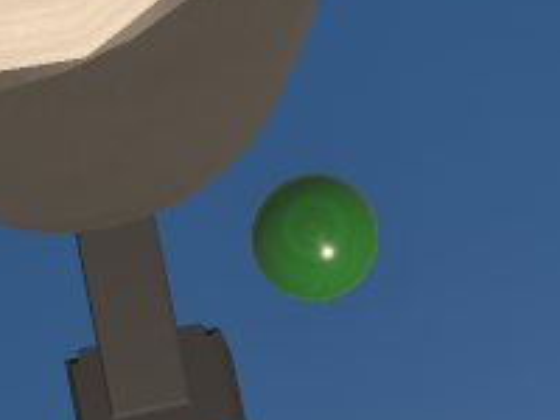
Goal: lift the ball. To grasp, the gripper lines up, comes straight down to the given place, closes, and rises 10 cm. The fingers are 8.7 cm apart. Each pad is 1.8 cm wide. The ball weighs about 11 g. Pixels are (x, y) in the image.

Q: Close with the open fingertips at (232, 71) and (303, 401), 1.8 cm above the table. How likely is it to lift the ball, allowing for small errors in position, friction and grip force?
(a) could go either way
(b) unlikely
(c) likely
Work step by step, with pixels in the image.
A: Way in: clear.
The fingers overlap it by 1.4 cm from their tips.
Width at the pads: 3.0 cm
Once gripped, the pads press on it about 15° from head-on.
Weight: about 11 g
Center of mass: (314, 237), 0.9 cm horizontally from the middle of where it's gripped
The pads can hold that.
Answer: c
